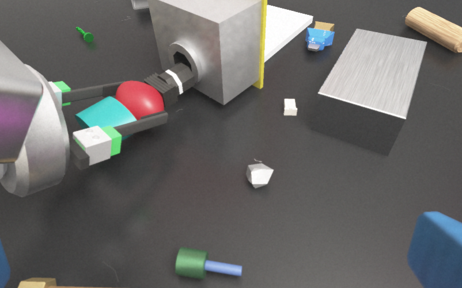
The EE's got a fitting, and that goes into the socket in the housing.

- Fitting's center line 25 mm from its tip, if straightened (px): x=164, y=88
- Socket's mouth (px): x=182, y=64
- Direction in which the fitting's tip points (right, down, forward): [0.71, -0.51, 0.49]
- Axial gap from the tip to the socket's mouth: 0 mm
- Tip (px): x=186, y=74
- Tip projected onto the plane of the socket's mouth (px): x=186, y=74
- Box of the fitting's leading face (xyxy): [178, 63, 194, 86]
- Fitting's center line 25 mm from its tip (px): x=164, y=87
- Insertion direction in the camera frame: [0.71, -0.52, 0.48]
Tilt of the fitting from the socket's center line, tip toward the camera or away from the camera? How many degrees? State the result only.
0°
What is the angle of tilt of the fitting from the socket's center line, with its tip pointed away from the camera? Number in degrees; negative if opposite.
0
